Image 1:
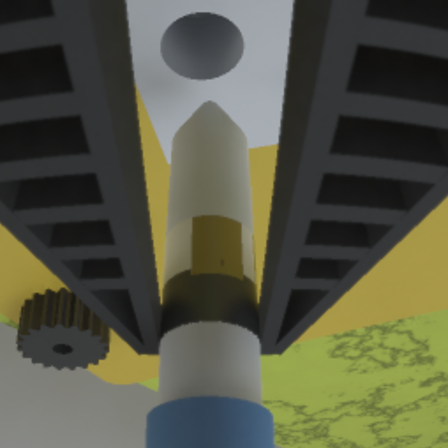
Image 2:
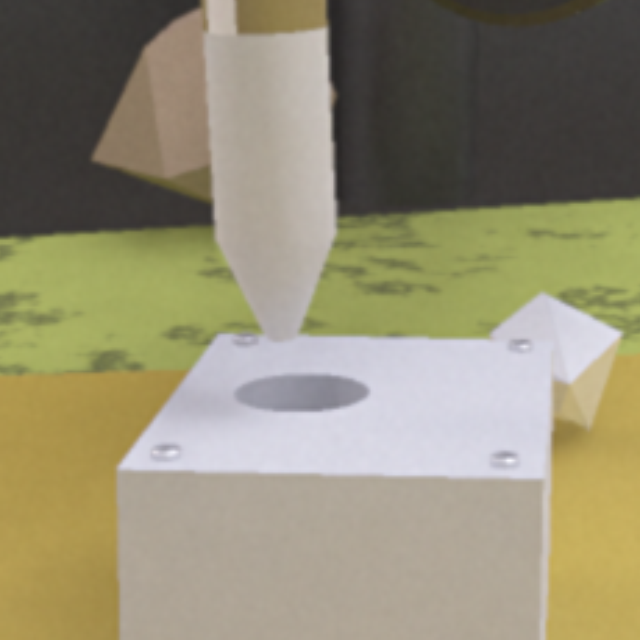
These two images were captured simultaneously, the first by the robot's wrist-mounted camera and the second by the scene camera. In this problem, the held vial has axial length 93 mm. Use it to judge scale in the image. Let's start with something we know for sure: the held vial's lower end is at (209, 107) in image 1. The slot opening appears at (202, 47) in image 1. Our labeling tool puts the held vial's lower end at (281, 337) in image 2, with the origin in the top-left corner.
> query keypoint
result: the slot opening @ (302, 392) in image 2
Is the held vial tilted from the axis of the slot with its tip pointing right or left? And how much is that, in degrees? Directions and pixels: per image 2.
2.8 degrees right

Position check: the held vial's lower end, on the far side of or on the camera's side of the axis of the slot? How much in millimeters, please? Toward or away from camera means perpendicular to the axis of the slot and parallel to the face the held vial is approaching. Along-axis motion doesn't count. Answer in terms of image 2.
11.3 mm to the camera's side

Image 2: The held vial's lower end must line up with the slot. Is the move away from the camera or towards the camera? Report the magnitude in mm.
11.3 mm away
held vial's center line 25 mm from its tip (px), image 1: (209, 172)
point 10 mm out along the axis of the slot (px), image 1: (203, 65)
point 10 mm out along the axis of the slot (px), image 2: (302, 329)
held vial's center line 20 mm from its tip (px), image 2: (274, 205)
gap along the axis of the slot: 11.8 mm
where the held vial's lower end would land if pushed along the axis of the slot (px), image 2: (282, 414)
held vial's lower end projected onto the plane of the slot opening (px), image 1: (207, 83)

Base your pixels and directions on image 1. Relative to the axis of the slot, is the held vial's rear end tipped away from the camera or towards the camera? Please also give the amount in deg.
0.9 degrees away
